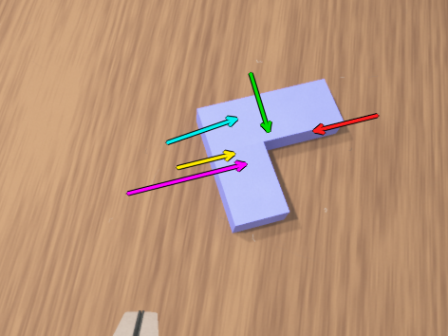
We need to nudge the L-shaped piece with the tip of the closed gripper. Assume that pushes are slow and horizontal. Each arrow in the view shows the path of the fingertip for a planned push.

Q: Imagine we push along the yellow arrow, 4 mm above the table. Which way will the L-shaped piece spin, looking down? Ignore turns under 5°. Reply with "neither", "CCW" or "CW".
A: neither
